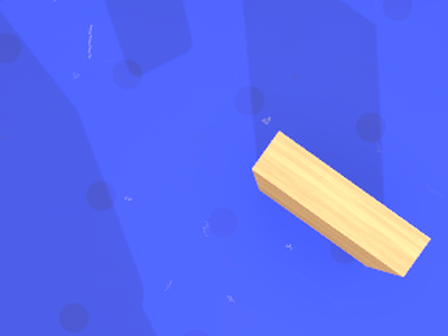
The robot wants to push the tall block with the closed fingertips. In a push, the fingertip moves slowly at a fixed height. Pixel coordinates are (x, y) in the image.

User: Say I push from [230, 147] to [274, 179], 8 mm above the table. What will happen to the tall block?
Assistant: It slides along with almost no turn.
